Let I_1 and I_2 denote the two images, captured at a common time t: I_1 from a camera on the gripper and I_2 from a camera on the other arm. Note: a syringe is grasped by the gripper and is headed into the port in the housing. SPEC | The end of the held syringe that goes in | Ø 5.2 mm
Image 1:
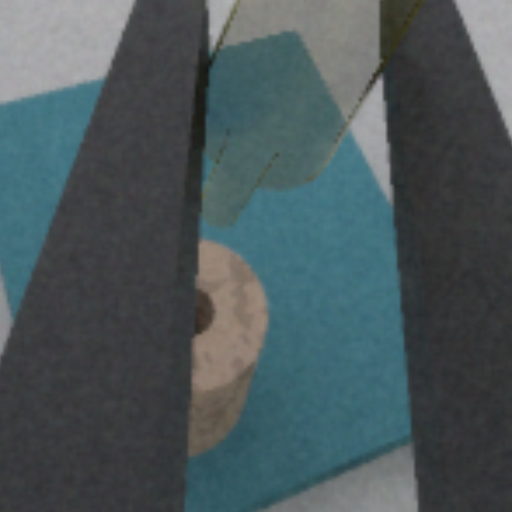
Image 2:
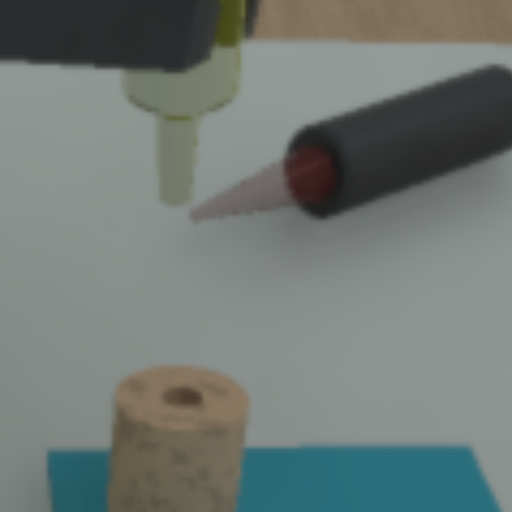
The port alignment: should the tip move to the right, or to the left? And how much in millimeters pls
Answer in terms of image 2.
3.4 mm right
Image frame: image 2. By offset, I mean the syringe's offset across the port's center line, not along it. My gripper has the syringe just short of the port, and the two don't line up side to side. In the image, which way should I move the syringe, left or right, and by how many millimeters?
Right, 3.4 mm
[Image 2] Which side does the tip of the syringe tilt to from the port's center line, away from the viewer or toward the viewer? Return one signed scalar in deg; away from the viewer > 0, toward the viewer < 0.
8.9
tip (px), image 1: (218, 209)
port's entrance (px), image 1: (190, 311)
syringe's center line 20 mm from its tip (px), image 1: (281, 87)
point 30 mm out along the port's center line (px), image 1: (223, 160)
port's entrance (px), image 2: (182, 397)
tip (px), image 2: (174, 197)
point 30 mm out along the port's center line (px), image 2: (203, 178)
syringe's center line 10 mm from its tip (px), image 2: (178, 122)
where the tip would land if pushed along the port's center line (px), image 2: (157, 392)
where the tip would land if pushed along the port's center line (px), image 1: (188, 341)
